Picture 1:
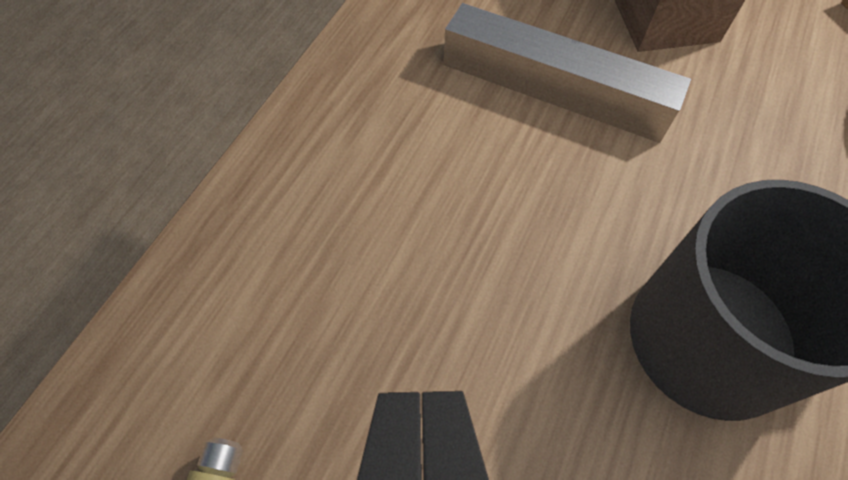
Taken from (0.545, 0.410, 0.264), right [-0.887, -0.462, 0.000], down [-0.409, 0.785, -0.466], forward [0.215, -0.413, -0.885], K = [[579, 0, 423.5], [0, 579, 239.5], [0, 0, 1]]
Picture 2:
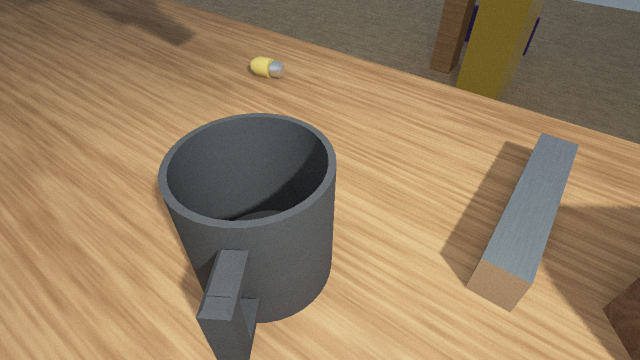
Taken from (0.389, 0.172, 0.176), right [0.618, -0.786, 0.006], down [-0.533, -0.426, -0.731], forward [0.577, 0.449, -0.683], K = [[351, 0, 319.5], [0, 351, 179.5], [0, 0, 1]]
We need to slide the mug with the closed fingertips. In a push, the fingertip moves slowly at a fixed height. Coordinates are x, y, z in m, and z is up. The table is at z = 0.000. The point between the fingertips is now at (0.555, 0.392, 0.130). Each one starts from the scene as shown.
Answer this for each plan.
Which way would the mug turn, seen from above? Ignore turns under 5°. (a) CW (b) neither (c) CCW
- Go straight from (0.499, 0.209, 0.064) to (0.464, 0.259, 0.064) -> b
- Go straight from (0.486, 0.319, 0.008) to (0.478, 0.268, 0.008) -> a
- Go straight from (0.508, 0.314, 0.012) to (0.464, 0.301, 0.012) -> c
